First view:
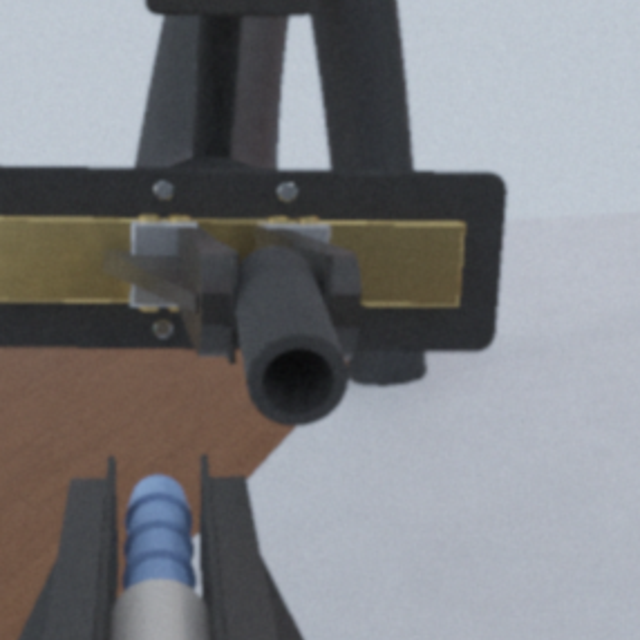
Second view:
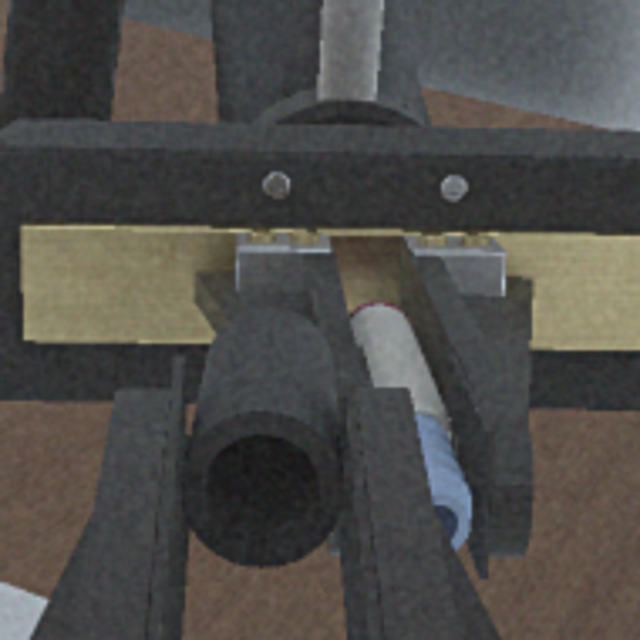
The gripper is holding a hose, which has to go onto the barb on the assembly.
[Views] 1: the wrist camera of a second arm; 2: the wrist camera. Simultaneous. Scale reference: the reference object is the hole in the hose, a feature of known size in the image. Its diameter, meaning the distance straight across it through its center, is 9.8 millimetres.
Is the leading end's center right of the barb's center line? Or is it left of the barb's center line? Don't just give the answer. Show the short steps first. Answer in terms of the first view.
Leading end at [297, 381], barb at [158, 498]
Gap along the axis ≈ 0.2 mm
Pushed straight on, it lands at [298, 382]
Its miss has a component of 154.5 px right
Scale that way ≈ 7.17 px/mm
Offset = 154.5 / 7.17 = 21.5 mm
Answer: right

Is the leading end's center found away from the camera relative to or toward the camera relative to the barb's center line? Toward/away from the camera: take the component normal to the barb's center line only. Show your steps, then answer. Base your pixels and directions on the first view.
The first view: leading end at [297, 381], barb at [158, 498]
The second view: leading end at [269, 368], barb at [437, 524]
Let g be the gap along the axis, d the offset away from the first view's camera, and s the offset to the right in the first view
s ≈ 21.5 mm
In the first view it looks 15.6 mm out along the axis: 0.5 g - 0.86 d + 0.12 s = 15.6
In the second view it looks -21.5 mm out along the axis: 0.36 g + 0.83 d - 0.43 s = -21.5
Solving: g = 0.4 mm, d = -14.9 mm
Answer: toward

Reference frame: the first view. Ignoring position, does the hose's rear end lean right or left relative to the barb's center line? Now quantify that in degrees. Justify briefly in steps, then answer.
Leading end at [297, 381]
30 mm back along its center line: [278, 307]
If it were straight, that would be at [274, 307]
The difference has a component of 4.0 px right
At about 6.21 px/mm, that's 4.0 / 6.21 = 0.6 mm
Its rear end leans asin(0.6 / 30) = 1° that way, so its leading end points left
Answer: right, 1°
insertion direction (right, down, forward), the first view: [0.01, 0.44, -0.90]
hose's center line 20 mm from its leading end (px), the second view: [266, 420]
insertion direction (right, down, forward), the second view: [-0.01, -0.21, 0.98]
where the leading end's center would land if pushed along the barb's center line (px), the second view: [269, 368]
